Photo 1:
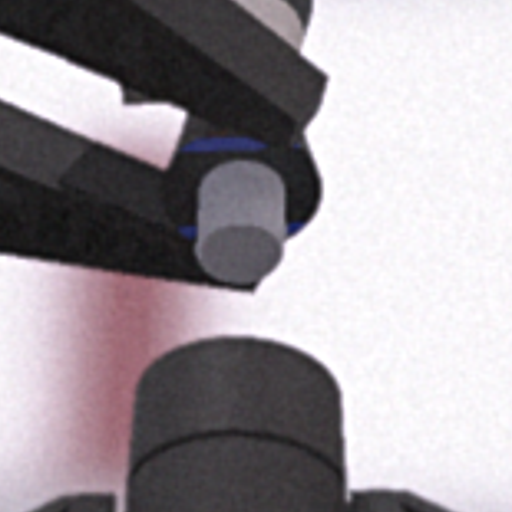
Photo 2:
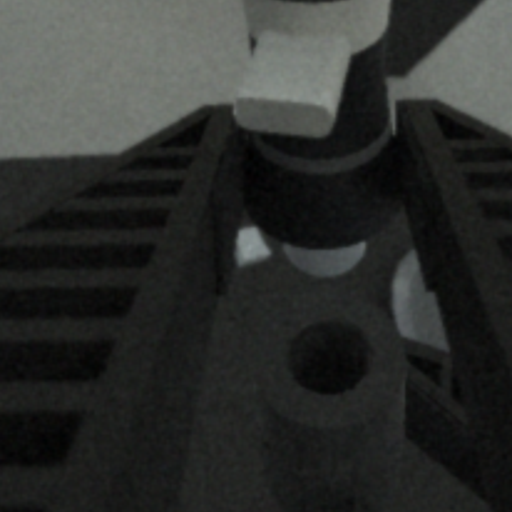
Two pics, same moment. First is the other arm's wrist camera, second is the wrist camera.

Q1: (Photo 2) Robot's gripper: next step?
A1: It's lined up and straight, so slide it straight in.
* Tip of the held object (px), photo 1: x=241, y=254
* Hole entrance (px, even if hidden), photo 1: x=237, y=403
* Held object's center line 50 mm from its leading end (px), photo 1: x=244, y=32
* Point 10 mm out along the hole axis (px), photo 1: x=239, y=339
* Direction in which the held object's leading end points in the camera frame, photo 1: [-0.07, 0.76, -0.65]
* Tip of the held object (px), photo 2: x=324, y=245
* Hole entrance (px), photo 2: x=328, y=354
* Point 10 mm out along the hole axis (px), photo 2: x=327, y=313
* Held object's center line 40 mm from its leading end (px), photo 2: x=316, y=11
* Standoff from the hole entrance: 24.9 mm
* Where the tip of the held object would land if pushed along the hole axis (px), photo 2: x=328, y=354
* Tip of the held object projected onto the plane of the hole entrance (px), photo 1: x=238, y=403
